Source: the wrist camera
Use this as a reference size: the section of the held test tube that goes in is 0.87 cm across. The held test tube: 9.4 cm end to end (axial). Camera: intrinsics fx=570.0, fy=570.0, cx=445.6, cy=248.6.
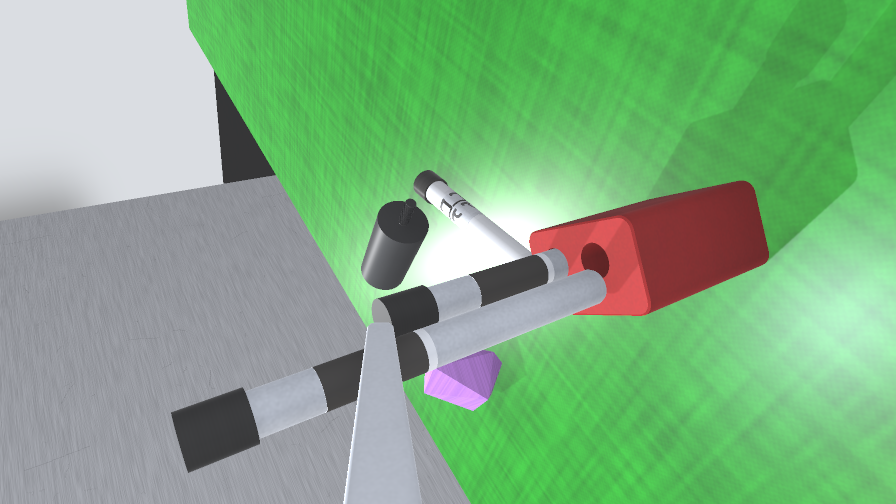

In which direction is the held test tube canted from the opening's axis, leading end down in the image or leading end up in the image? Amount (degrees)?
1 degree up

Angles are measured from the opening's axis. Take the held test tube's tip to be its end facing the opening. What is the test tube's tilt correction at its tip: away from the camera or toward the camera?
The tip needs 3° away from the camera.

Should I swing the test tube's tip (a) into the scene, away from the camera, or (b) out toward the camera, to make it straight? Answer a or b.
a

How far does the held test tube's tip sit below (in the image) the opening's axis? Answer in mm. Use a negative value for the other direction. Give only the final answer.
6

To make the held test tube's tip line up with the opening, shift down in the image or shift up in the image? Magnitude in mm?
6 mm up

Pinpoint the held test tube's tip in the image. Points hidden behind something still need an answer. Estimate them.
(594,285)

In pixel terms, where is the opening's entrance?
(594,261)

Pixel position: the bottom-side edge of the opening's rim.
(601,278)

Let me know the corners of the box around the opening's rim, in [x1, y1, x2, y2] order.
[581, 242, 609, 279]

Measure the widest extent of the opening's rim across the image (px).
38

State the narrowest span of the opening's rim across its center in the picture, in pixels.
26

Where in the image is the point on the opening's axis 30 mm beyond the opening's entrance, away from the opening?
(497,293)

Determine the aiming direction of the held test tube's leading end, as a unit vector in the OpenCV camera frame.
[0.86, -0.25, 0.45]

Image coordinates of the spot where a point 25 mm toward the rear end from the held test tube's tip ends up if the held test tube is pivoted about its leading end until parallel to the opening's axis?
(513,315)

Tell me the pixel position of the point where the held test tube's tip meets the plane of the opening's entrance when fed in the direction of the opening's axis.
(603,282)
